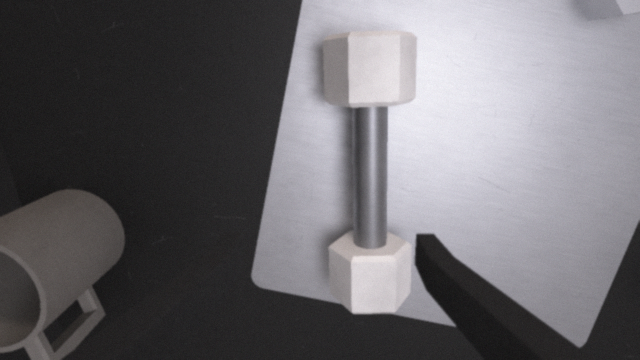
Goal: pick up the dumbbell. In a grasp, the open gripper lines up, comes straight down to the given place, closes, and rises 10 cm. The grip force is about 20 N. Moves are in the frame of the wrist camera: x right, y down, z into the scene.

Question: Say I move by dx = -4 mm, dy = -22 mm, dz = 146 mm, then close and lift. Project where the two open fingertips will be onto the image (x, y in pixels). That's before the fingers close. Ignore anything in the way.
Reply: [274, 184] and [364, 184]

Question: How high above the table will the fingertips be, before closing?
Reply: 22 mm

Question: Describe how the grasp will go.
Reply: A finger hits the dumbbell on the way in.
